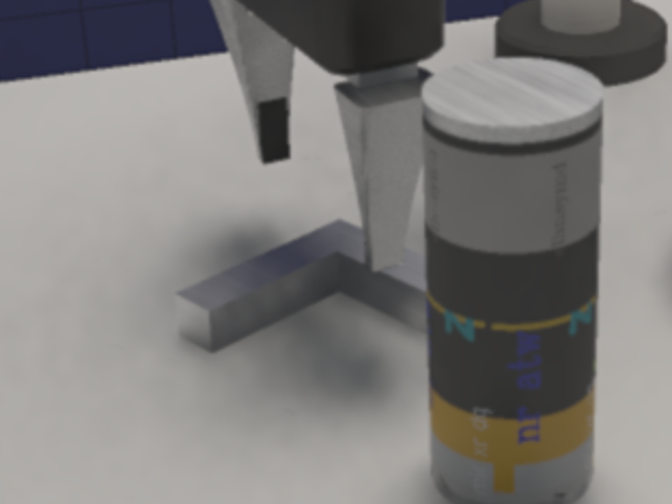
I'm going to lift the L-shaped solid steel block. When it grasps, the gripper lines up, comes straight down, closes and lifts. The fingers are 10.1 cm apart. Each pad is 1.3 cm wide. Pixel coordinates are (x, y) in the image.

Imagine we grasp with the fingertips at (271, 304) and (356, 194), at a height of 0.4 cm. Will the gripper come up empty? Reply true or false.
true
